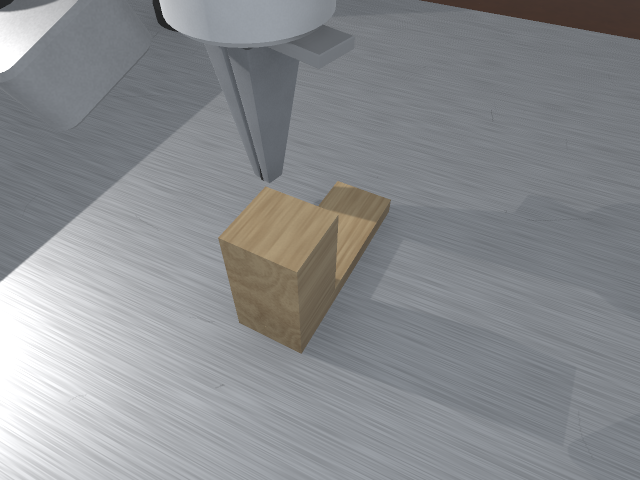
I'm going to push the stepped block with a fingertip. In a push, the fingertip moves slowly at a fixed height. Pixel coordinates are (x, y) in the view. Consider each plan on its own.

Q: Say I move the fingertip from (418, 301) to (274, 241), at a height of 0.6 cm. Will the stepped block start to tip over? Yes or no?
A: No

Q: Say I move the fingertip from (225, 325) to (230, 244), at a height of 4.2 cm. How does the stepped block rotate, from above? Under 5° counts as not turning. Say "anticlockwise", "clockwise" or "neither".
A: clockwise

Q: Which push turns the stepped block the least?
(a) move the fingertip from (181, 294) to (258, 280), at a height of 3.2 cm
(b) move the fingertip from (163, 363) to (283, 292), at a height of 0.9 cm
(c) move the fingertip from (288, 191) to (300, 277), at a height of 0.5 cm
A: (b)
